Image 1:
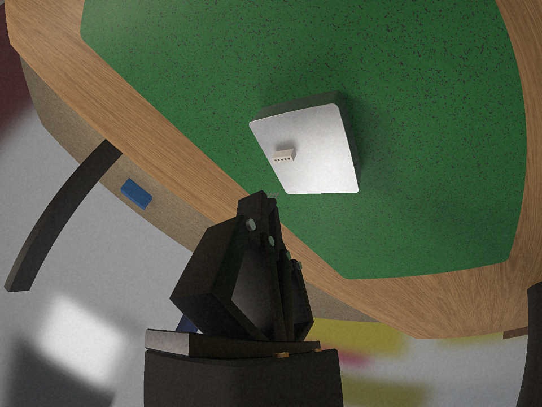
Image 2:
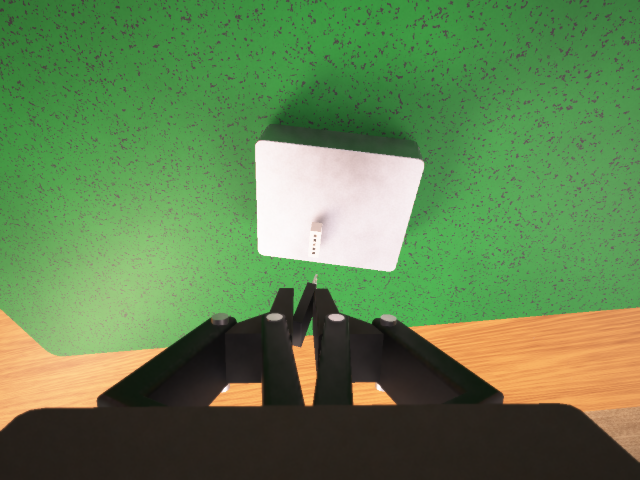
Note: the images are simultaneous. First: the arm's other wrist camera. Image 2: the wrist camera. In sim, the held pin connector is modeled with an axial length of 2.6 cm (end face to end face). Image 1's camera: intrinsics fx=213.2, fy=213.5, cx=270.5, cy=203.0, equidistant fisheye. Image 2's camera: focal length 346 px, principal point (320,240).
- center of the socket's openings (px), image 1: (282,159)
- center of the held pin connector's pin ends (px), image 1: (271,193)
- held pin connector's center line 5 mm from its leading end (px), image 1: (267,198)
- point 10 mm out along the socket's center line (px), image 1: (276,169)
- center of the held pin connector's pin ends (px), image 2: (316,283)
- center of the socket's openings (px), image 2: (314,244)
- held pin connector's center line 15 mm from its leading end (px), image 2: (305,311)
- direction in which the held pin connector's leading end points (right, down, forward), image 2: [0.26, -0.59, 0.77]
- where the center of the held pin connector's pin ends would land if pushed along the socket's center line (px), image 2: (322,243)
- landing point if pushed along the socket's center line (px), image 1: (285,163)
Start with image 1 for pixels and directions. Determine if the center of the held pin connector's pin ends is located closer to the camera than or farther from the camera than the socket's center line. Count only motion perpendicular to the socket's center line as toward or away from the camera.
farther
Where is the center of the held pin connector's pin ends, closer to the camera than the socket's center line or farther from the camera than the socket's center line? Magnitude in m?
0.0018 m farther
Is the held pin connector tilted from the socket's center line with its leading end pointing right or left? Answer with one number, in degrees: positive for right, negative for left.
8
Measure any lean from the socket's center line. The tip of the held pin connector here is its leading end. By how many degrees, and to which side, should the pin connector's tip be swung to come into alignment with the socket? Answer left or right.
8 degrees, left
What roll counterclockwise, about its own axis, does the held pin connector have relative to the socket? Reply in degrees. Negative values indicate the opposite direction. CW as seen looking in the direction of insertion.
2
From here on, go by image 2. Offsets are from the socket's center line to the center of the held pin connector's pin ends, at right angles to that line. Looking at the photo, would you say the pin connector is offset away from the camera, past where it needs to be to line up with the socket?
No
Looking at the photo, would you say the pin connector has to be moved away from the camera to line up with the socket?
Yes
